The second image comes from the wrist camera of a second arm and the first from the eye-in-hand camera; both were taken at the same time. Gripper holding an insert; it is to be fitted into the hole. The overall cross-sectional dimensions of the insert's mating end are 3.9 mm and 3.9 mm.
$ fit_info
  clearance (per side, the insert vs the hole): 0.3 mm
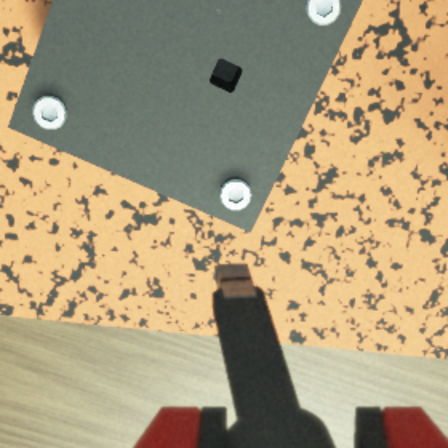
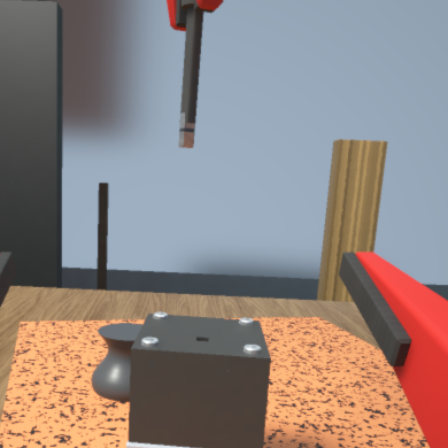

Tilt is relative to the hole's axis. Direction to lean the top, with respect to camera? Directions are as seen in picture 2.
Away from the camera.
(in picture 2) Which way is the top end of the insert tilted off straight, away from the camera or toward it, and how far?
Toward the camera, 3.7 degrees
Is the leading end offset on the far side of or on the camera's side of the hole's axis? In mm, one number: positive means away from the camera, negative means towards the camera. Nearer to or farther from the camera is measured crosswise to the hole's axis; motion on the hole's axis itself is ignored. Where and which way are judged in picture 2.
-2.4
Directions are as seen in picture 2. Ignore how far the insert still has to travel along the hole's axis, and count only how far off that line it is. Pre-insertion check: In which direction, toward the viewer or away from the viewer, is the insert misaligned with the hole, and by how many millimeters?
Toward the viewer, 2.4 mm
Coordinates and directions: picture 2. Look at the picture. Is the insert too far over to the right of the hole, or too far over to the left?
left
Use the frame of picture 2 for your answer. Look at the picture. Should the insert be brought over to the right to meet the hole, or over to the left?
right
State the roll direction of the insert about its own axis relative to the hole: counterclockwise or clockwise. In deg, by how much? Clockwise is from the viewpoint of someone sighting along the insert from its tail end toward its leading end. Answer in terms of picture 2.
25.2 degrees counterclockwise
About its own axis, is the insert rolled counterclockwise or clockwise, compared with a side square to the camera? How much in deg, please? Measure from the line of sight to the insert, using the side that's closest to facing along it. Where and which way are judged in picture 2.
Hard to tell from this view: somewhere between 5.0 degrees clockwise and 39.0 degrees counterclockwise. I'd look again from closer, or from another side.
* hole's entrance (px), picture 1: (225,75)
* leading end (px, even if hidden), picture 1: (231,276)
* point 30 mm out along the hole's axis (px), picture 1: (232,125)
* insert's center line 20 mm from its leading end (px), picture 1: (250,348)
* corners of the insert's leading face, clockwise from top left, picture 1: (217,264), (245,263), (245,289), (218,290)
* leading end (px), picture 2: (185,147)
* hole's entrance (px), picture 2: (202,339)
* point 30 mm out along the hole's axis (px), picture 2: (207,253)
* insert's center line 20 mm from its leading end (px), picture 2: (190,80)
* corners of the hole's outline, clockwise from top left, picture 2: (196,336), (209,337), (209,341), (196,340)
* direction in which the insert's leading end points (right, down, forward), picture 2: [-0.06, 0.96, 0.27]
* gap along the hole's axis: 63.6 mm
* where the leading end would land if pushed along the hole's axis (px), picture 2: (176,339)
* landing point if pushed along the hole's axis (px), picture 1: (218,132)
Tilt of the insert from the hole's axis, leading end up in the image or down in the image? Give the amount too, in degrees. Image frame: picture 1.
0.3 degrees up
